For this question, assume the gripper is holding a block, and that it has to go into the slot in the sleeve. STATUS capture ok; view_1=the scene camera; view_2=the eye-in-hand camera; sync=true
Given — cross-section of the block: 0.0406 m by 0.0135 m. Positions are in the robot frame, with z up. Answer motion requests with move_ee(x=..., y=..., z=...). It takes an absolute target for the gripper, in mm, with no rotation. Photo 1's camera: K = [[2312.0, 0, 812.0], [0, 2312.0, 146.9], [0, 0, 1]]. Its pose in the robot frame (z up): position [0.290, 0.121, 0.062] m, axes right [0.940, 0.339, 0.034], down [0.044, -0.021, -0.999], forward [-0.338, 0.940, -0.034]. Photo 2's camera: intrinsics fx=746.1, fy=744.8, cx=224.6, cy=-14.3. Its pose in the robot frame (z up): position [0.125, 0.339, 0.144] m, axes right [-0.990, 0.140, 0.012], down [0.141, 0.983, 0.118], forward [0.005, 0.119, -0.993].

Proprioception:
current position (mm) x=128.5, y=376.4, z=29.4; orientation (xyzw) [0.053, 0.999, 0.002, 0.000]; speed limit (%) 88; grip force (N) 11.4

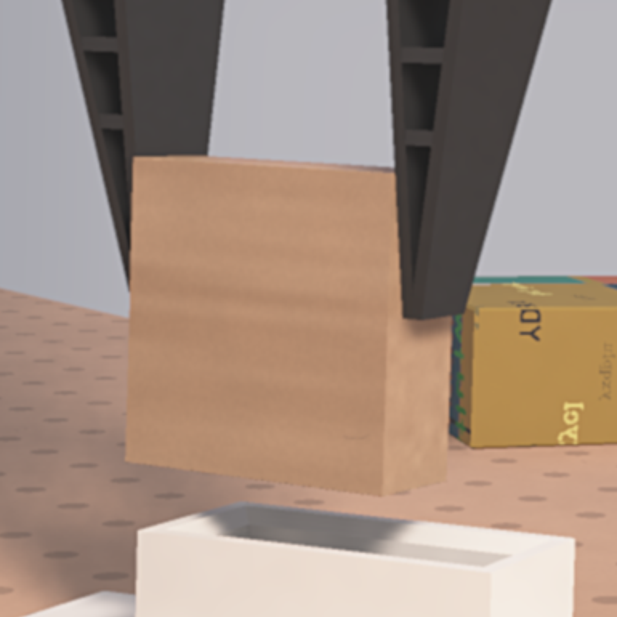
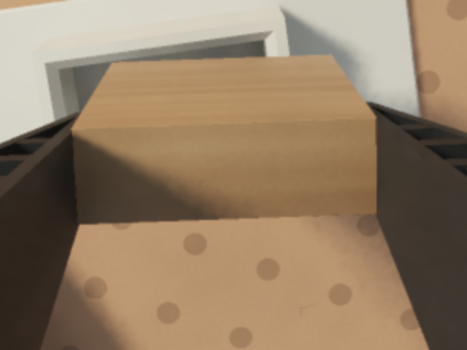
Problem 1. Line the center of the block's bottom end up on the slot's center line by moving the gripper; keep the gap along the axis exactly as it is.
move_ee(x=139.6, y=376.2, z=29.4)
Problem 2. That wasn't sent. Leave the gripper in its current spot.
move_ee(x=128.5, y=376.4, z=29.4)
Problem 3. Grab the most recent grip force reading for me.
11.4 N
